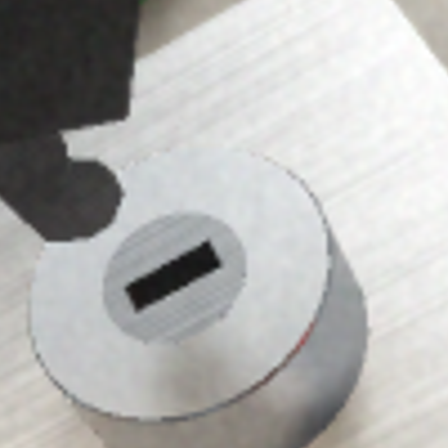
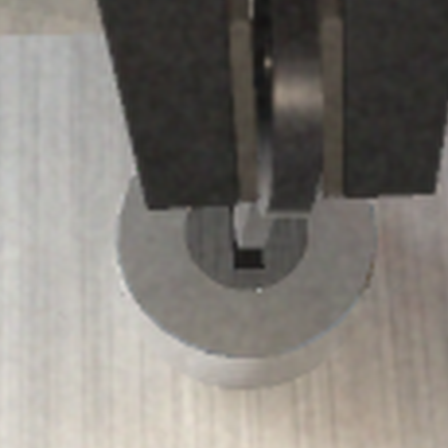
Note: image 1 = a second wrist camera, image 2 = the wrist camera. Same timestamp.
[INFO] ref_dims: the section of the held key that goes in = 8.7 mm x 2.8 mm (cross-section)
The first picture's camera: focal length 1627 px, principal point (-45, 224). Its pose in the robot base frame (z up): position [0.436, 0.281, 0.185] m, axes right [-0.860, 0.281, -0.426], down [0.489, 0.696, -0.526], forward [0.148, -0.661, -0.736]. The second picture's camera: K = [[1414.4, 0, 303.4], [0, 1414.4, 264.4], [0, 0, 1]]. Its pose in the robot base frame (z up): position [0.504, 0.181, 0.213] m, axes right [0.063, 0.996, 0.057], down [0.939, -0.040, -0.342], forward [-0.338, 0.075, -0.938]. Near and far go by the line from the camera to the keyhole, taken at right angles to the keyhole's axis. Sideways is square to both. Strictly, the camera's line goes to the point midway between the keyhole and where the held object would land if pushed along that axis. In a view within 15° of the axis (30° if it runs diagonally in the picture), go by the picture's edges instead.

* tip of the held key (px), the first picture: (95, 220)
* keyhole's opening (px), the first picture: (173, 276)
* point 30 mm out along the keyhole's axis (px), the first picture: (54, 95)
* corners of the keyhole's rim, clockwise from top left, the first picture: (123, 286), (209, 239), (223, 266), (136, 313)
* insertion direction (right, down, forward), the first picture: [0.43, 0.53, 0.74]
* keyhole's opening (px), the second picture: (246, 231)
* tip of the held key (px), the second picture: (246, 216)
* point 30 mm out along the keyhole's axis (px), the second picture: (252, 120)
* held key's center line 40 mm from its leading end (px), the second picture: (287, 77)
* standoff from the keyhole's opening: 13 mm
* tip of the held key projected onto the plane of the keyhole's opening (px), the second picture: (244, 257)
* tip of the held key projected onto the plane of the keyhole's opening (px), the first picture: (142, 289)

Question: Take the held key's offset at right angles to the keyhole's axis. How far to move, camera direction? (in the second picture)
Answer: 3 mm away from the camera.

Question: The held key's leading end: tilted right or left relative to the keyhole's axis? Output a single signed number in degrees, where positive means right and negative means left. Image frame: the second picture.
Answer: -4

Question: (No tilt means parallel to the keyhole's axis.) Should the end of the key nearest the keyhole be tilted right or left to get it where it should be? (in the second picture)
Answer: right

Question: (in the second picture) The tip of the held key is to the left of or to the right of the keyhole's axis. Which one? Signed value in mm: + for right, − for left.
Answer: 0

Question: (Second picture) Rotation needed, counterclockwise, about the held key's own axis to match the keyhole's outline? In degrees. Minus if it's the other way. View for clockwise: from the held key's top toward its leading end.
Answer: 0

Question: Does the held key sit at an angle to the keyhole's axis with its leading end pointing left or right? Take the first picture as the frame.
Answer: right

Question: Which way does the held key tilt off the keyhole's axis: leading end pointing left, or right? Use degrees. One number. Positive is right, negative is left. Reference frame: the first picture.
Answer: 6
